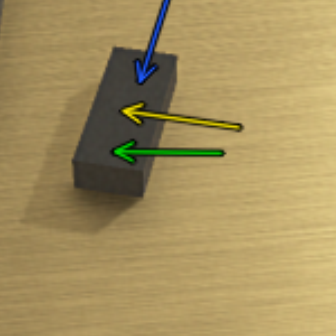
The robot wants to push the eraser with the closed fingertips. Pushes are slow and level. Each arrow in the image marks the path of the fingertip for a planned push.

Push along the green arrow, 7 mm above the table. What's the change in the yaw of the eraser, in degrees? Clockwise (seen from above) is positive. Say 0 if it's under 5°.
31
